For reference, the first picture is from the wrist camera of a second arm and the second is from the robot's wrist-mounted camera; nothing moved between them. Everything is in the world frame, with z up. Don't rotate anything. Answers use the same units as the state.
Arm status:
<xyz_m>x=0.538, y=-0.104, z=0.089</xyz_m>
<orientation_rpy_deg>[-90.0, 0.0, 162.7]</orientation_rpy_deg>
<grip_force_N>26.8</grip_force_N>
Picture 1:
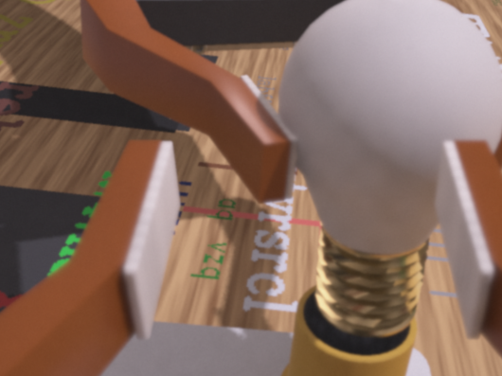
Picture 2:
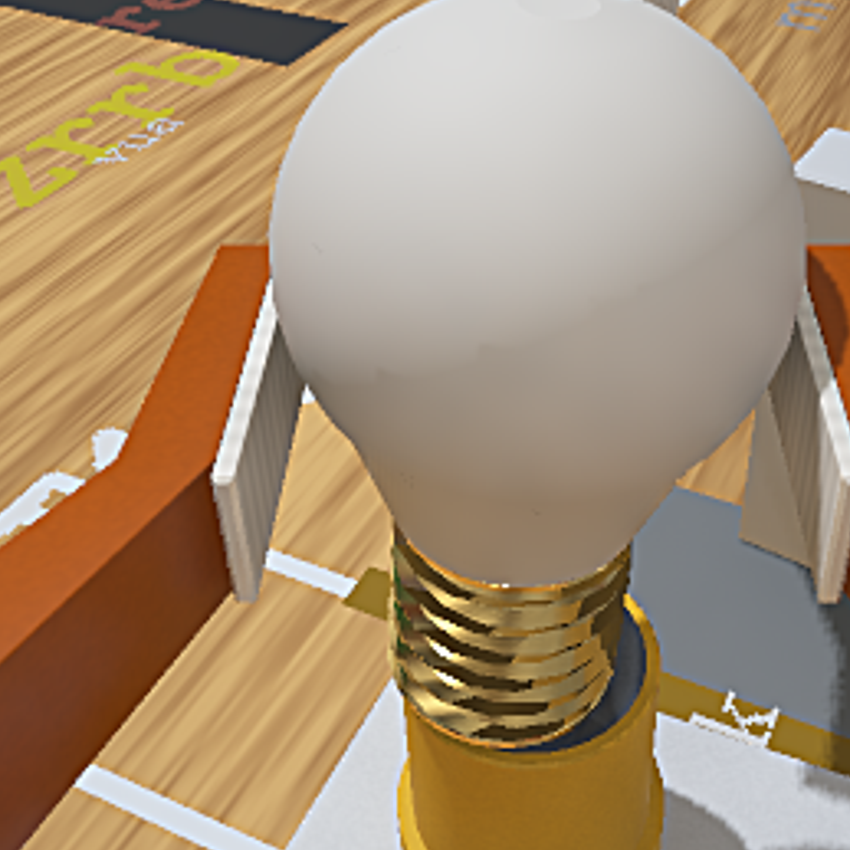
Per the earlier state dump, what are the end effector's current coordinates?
x=0.538, y=-0.104, z=0.089
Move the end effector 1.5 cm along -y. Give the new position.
x=0.538, y=-0.119, z=0.089
